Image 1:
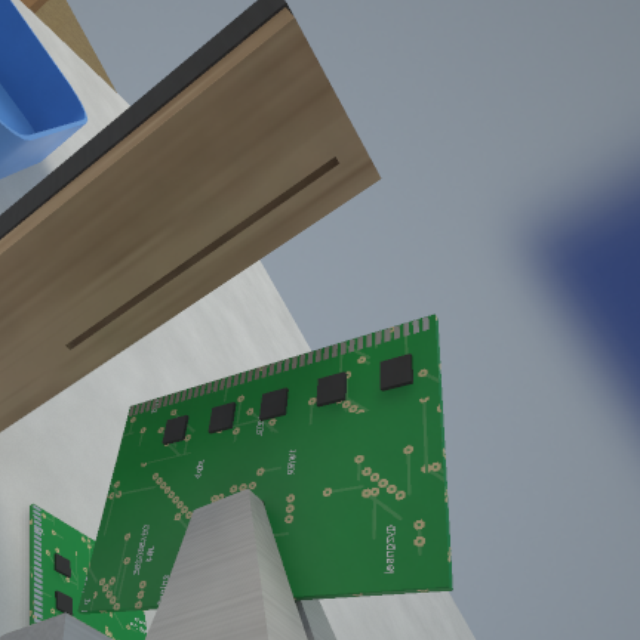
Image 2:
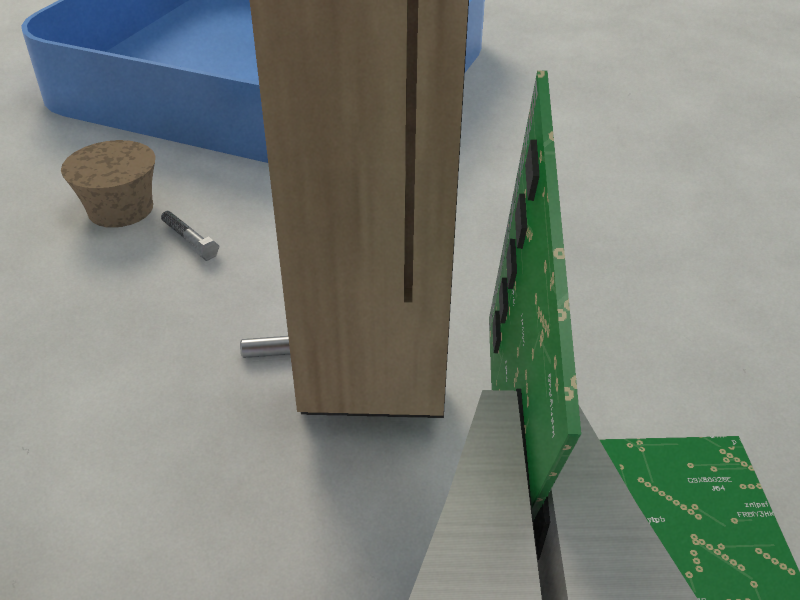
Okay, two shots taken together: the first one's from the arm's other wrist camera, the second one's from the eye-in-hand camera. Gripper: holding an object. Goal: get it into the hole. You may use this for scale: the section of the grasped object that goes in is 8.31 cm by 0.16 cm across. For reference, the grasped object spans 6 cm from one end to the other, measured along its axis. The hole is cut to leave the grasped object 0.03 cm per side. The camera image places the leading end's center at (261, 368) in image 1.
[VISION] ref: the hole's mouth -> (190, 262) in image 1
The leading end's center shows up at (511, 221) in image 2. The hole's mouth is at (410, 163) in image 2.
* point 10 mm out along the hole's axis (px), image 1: (195, 283)
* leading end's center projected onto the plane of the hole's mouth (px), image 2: (502, 154)
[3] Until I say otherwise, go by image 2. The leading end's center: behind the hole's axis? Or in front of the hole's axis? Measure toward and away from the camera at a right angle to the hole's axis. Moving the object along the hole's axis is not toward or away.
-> in front
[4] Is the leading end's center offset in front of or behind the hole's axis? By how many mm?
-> in front, 1 mm
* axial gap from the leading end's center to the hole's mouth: 26 mm
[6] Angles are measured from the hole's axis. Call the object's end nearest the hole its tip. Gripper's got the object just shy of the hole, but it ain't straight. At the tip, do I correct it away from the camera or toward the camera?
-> Away
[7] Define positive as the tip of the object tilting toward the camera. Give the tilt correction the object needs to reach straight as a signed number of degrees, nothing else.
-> -20
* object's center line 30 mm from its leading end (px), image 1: (247, 472)
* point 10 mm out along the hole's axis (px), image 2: (409, 187)
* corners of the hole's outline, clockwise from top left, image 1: (68, 342), (330, 159), (334, 167), (74, 347)
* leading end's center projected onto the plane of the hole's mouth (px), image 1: (242, 308)
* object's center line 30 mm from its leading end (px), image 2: (519, 356)
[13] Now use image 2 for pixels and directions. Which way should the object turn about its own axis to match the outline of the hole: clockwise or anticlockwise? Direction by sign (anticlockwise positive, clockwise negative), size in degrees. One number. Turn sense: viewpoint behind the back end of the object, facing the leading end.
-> 0
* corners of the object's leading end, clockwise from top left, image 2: (535, 78), (545, 78), (496, 314), (489, 314)
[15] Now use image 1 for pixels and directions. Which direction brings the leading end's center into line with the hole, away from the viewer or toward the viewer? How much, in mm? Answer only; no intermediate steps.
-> toward, 19 mm
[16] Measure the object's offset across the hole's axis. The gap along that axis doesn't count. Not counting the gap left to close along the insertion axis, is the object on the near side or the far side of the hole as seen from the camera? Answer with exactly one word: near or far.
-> far
